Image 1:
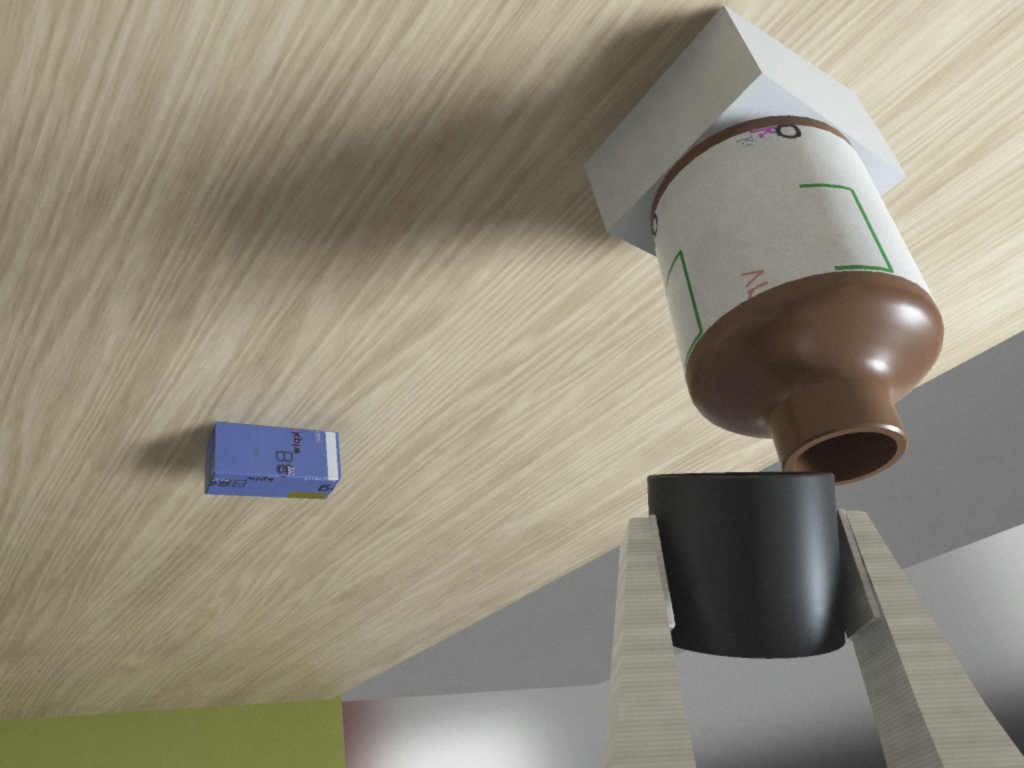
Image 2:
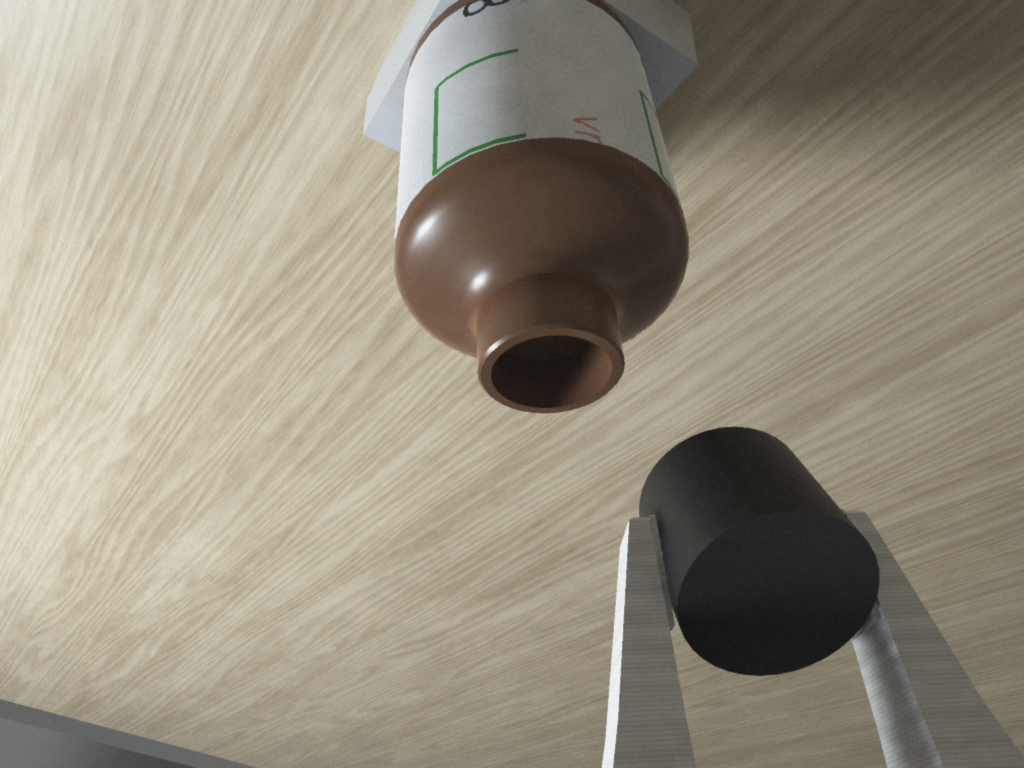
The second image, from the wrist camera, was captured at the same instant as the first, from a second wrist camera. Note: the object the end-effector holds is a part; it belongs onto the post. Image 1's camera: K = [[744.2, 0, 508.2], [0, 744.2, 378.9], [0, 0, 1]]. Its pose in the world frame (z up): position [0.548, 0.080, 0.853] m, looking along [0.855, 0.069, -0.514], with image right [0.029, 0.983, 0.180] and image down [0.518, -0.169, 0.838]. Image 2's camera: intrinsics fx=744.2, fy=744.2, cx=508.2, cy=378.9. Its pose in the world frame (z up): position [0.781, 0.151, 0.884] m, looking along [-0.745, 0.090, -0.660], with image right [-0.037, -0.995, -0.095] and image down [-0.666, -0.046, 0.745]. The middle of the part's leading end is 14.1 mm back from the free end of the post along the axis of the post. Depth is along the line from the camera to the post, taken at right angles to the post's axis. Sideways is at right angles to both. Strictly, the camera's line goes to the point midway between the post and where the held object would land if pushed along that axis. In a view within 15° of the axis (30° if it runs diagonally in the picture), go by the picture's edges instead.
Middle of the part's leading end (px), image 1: [737, 473]
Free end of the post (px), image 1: [844, 458]
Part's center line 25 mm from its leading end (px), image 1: [745, 625]
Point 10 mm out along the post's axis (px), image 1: [860, 502]
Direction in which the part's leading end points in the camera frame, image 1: [-0.02, -0.99, 0.11]
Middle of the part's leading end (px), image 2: [721, 500]
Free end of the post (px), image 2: [551, 374]
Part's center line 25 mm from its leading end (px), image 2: [774, 591]
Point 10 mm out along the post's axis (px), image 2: [556, 424]
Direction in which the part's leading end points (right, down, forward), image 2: [-0.05, -0.39, 0.92]
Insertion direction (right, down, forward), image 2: [-0.04, -0.80, 0.59]
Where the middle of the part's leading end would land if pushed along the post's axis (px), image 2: [705, 434]
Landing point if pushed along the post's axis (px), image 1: [719, 405]

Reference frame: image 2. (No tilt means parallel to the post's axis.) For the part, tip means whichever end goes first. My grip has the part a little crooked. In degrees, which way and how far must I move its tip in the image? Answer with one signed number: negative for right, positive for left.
-7.5°

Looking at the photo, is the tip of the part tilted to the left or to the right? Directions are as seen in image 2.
To the left.

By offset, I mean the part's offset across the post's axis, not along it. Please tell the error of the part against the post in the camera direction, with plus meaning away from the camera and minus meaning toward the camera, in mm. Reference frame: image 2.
+27.4 mm

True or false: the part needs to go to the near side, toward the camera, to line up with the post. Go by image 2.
True

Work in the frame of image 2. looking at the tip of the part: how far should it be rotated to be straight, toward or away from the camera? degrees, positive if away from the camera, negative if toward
-29.7°
